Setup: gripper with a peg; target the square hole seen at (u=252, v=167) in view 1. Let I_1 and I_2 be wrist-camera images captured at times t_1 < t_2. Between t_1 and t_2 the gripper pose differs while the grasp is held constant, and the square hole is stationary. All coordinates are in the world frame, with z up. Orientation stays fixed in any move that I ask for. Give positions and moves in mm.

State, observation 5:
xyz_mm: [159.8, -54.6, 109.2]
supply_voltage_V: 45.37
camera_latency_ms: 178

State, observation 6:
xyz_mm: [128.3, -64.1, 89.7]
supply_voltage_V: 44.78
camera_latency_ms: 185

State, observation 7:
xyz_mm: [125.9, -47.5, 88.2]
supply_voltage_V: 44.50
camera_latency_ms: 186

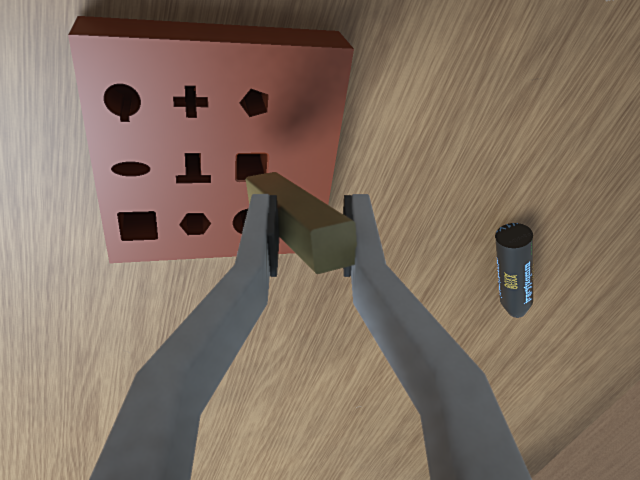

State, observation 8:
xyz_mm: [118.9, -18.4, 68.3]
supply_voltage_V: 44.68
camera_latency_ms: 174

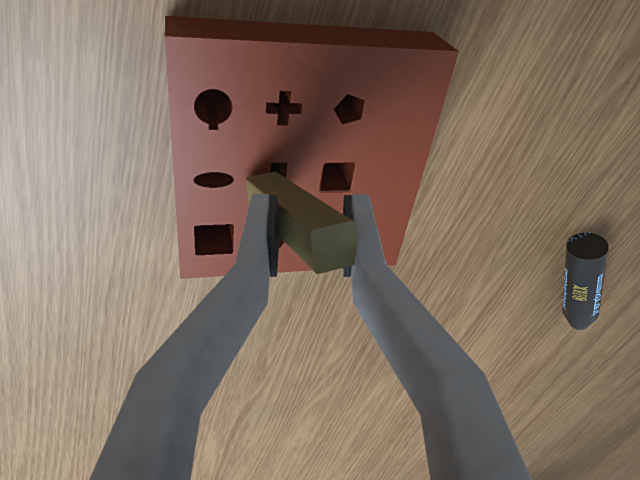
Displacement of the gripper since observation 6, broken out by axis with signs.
[-9.4, 45.7, -21.4]
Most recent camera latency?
174 ms
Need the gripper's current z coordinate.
68.3 mm
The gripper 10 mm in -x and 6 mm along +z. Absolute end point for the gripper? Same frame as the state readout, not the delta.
[108.9, -18.4, 74.3]
